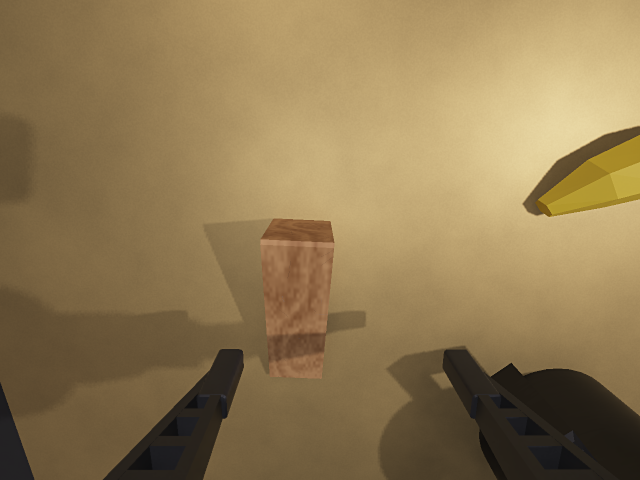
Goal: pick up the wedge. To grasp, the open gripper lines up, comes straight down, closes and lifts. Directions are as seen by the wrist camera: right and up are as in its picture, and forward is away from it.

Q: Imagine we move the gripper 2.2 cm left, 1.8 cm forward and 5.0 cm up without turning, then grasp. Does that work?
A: Yes
